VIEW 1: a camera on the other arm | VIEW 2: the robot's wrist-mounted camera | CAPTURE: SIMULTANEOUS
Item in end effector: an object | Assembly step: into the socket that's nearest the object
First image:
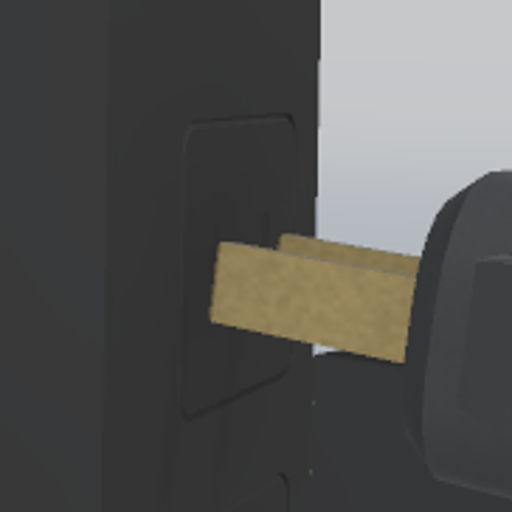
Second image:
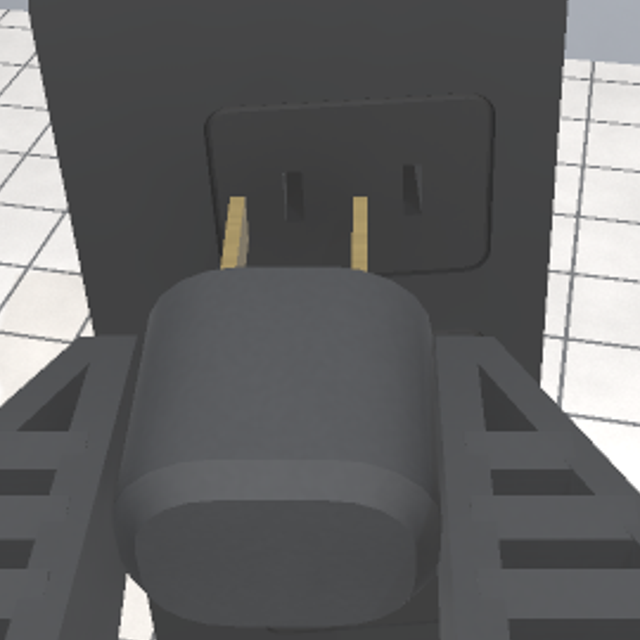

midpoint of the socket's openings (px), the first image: [241, 257]
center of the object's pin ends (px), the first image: [246, 275]
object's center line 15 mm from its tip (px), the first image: [444, 313]
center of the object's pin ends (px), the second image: [300, 215]
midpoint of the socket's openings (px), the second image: [353, 193]
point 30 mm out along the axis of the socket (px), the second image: [372, 412]
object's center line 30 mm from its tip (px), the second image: [283, 467]
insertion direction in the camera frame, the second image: [-0.07, -0.52, 0.85]
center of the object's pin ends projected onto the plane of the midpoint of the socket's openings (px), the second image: [299, 202]
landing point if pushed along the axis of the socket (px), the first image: [219, 272]
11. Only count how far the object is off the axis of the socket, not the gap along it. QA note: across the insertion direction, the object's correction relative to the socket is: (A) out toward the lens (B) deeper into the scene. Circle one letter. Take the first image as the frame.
B
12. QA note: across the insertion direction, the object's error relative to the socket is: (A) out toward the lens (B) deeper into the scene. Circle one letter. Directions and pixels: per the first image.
A
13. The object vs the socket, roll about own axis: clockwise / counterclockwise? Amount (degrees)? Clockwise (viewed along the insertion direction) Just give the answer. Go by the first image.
clockwise, 1°
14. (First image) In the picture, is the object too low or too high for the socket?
It's too low in the picture.
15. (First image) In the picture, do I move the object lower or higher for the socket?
Move it higher in the picture.
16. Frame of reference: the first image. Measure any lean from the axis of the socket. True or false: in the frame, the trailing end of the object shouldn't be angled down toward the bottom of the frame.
True
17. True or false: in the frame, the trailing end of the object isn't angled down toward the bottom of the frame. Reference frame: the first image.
False
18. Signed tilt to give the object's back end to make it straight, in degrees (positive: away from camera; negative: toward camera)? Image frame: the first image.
+3°
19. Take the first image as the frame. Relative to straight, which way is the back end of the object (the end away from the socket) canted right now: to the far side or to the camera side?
Camera side
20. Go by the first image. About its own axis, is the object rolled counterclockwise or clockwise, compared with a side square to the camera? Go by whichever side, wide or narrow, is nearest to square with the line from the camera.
counterclockwise
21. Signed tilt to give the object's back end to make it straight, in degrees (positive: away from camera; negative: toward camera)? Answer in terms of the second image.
-6°
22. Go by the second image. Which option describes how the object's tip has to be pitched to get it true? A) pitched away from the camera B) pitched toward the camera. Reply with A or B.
A
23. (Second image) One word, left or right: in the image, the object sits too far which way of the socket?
left
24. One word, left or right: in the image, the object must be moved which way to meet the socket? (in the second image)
right
